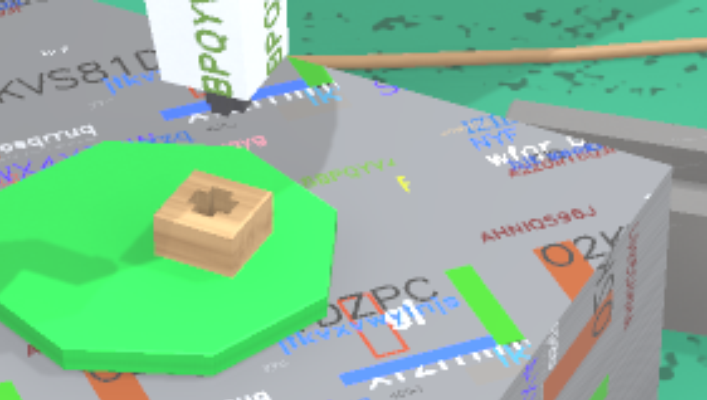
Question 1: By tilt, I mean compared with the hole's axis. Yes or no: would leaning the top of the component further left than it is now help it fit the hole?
no

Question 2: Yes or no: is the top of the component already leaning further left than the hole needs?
yes

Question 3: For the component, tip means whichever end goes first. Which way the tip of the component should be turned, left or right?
It should be turned to the left.

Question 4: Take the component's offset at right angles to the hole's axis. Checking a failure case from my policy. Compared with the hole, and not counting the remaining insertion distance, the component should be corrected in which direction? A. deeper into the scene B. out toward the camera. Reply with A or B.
A

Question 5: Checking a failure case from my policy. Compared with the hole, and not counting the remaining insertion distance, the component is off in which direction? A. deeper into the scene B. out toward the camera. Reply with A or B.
B

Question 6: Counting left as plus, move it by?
3.0 mm

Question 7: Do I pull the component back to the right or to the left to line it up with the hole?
left

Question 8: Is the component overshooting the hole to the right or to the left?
right
